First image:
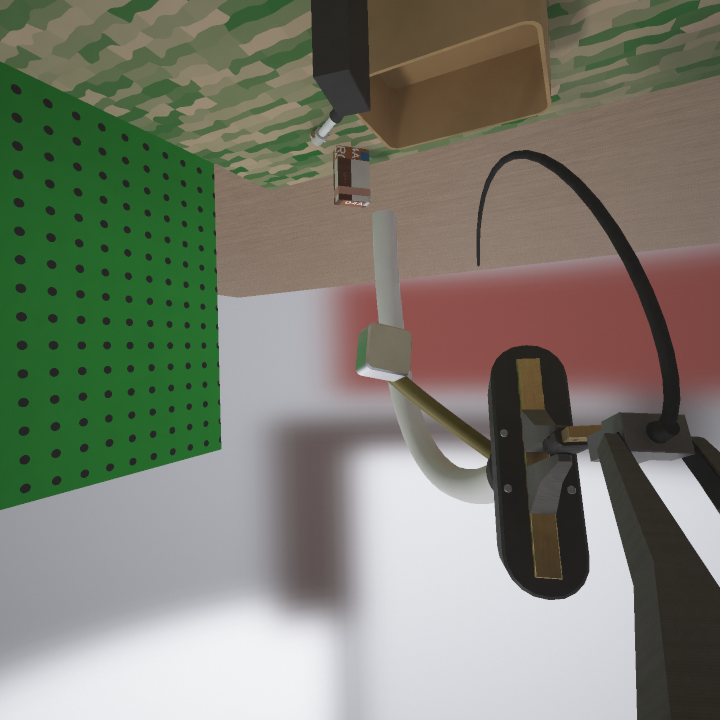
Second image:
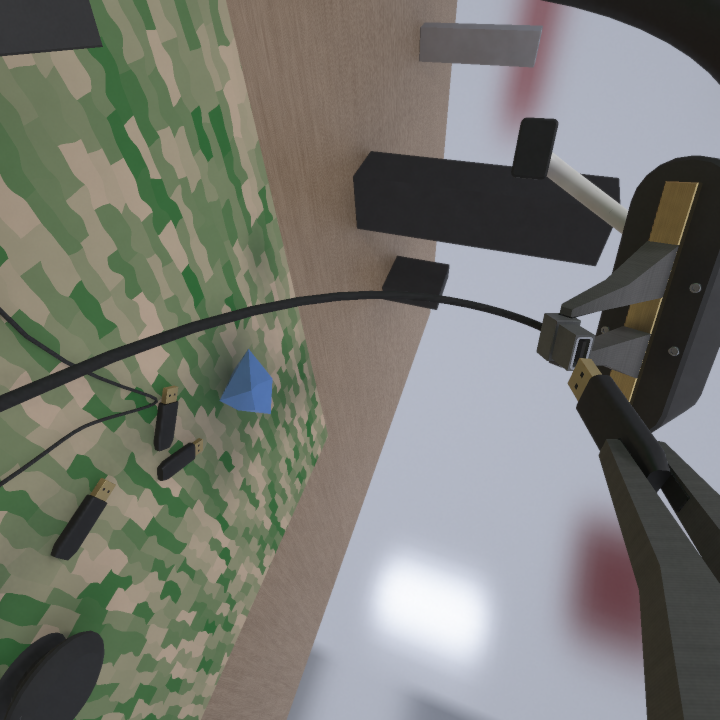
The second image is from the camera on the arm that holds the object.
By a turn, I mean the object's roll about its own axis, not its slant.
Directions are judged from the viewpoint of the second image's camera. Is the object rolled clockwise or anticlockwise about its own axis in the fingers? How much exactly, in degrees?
clockwise, 3 degrees
